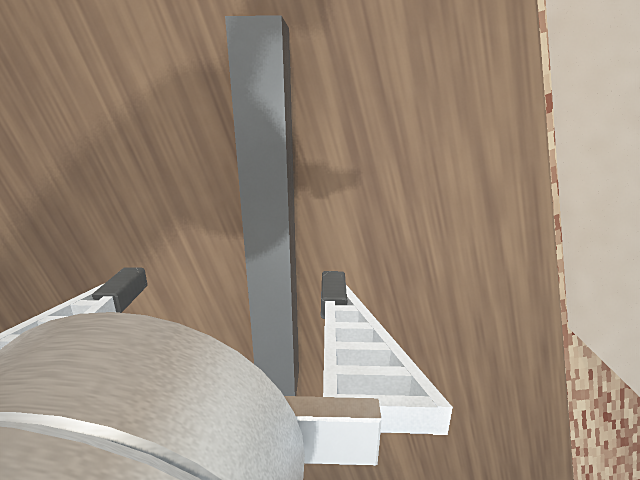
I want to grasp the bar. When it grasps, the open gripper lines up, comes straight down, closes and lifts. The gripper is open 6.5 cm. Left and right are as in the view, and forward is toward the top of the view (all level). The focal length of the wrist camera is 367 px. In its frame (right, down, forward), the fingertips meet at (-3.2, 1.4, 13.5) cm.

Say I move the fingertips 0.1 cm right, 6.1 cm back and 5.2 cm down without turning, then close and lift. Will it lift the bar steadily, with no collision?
No.

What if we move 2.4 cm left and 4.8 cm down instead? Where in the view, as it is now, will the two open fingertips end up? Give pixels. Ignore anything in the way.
(143, 232) and (274, 234)

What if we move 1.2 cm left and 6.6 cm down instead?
(181, 220) and (302, 222)

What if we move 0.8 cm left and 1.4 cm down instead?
(144, 260) and (303, 263)

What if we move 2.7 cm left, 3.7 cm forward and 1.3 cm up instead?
(17, 185) and (231, 188)

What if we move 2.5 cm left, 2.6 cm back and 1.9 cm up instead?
(64, 366) and (249, 371)

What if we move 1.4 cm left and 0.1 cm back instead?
(111, 279) and (285, 283)

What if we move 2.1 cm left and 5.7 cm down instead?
(158, 227) and (284, 229)

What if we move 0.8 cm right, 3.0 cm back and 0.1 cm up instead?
(178, 346) and (341, 349)
